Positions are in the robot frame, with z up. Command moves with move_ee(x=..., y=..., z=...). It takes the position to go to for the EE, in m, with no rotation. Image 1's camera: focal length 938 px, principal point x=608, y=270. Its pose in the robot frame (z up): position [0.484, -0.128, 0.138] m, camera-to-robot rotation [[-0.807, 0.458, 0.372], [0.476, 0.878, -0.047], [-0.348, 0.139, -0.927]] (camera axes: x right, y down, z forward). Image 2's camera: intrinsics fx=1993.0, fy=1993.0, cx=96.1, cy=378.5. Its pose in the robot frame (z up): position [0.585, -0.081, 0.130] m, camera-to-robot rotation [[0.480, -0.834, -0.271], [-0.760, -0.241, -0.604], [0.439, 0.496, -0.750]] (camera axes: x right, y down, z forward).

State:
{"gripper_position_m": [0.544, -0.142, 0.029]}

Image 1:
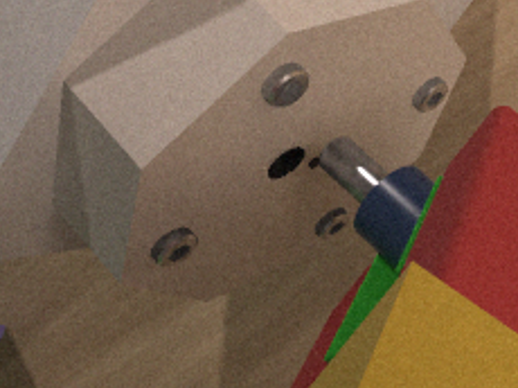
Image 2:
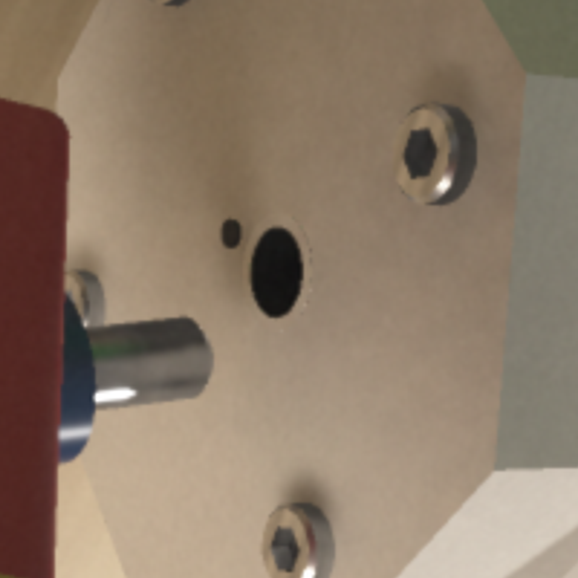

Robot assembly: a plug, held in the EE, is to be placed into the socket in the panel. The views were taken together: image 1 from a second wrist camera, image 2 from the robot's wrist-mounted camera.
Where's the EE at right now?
[0.544, -0.142, 0.029]

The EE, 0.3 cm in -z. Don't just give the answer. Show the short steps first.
Now at [0.544, -0.142, 0.029]
Move by [0.000, 0.000, -0.003]
x: 0.544 + 0.000 = 0.544
y: -0.142 + 0.000 = -0.142
z: 0.029 - 0.003 = 0.026
=> move_ee(x=0.544, y=-0.142, z=0.026)

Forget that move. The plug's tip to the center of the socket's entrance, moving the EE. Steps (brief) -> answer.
Now at [0.544, -0.142, 0.029]
Move by [0.007, -0.002, 0.000]
x: 0.544 + 0.007 = 0.551
y: -0.142 - 0.002 = -0.144
z: 0.029 + 0.000 = 0.029
=> move_ee(x=0.551, y=-0.144, z=0.029)
